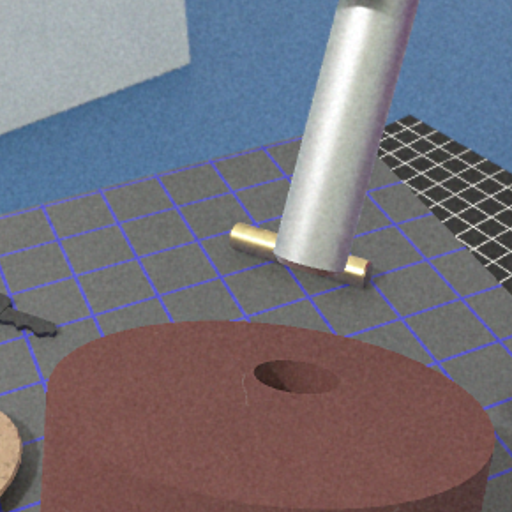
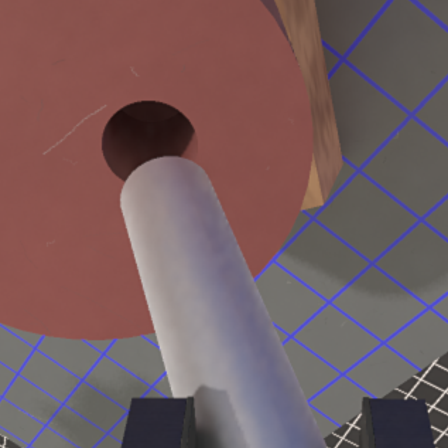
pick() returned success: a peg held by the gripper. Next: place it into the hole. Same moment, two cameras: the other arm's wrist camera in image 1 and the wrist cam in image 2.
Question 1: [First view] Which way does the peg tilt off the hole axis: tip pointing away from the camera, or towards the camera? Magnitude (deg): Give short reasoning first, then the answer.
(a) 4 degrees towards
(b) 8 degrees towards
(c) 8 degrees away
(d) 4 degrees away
If it were straight, the peg would be seen about 74° from end-on
It's seen about 82° from end-on
Its rear end leans 82 - 74 = 8° away from the camera, so its tip points towards the camera
So: b

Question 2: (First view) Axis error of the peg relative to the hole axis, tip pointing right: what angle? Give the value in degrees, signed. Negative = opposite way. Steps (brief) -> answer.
Tip at (307, 267)
50 mm back along its center line: (354, 90)
If it were straight, that would be at (331, 86)
The difference has a component of 24.4 px right
At about 3.76 px/mm, that's 24.4 / 3.76 = 6.5 mm
Its rear end leans asin(6.5 / 50) = 7° that way, so its tip points left
So: -7

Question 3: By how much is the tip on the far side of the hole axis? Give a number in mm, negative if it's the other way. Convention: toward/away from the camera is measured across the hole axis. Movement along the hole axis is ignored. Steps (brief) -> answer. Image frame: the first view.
The first view: tip at (307, 267), hole at (296, 376)
The second view: tip at (165, 193), hole at (150, 146)
Let g be the gap along the axis, d the offset away from the first view's camera, and s the offset to the right in the first view
s ≈ -1.0 mm
In the first view it looks 30.2 mm out along the axis: 0.93 g + 0.37 d = 30.2
In the second view it looks 3.5 mm across the axis (right is positive): 0.84 d + 0.54 s = 3.5
Solving: g = 30.6 mm, d = 4.8 mm
So: 4.8
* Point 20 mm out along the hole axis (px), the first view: (305, 309)
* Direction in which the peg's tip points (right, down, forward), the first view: [-0.25, 0.95, 0.18]
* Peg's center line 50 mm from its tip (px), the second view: (217, 338)
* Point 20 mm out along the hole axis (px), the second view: (149, 184)
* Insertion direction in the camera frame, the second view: [-0.10, -0.62, 0.78]
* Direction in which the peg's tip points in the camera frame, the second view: [-0.27, -0.64, 0.72]
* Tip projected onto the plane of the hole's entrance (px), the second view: (164, 134)
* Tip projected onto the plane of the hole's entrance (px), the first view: (293, 369)
